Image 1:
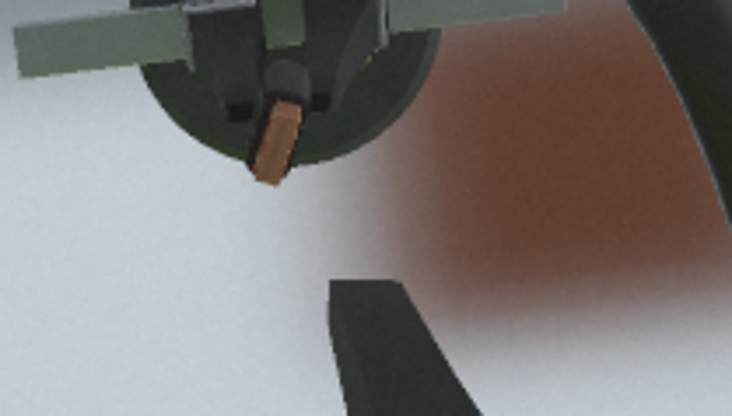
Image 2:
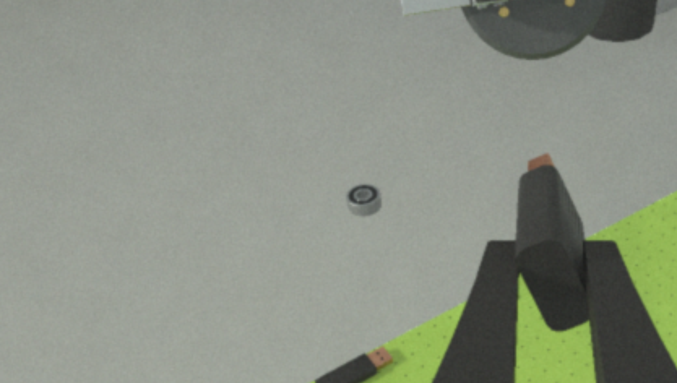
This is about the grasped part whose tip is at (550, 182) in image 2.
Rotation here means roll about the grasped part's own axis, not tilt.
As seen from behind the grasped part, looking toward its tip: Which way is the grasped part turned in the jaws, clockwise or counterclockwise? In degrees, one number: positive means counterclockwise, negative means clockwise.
+24

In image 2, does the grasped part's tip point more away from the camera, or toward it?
Away

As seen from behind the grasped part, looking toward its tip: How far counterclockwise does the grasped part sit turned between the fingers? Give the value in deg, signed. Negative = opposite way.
+24

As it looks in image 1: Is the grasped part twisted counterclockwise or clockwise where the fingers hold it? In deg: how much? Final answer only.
24° clockwise
